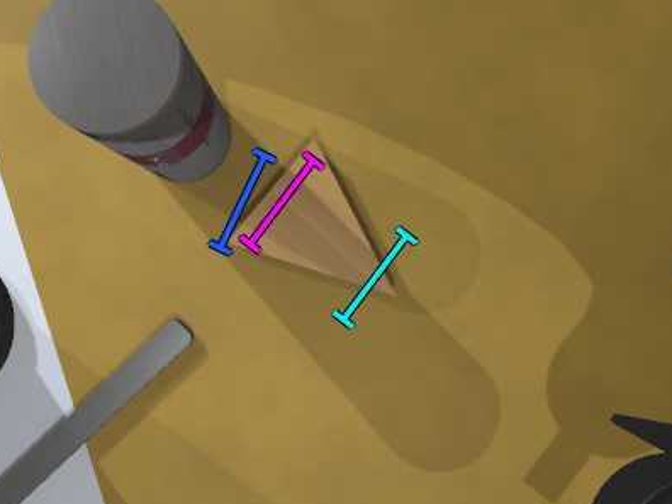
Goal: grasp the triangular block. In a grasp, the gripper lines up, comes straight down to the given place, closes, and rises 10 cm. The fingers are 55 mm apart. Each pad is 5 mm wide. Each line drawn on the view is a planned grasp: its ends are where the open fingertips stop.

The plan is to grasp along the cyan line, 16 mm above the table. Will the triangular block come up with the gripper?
Yes.
